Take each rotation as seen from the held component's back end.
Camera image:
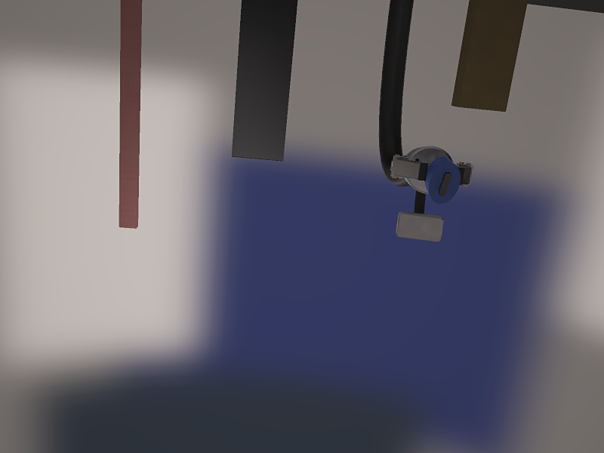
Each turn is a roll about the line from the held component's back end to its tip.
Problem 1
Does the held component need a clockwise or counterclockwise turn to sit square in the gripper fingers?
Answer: Clockwise
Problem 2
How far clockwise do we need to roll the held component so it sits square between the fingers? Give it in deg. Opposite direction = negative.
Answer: 9
